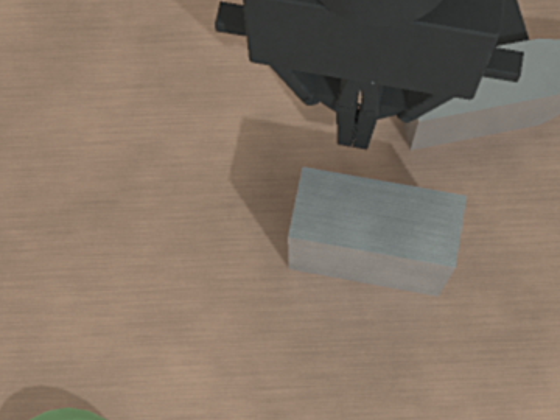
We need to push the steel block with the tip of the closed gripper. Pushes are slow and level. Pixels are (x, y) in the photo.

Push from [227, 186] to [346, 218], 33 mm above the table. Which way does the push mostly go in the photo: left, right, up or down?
right

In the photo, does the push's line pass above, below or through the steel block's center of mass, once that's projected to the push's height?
Through it

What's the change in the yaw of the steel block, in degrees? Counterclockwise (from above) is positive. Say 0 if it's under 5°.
0
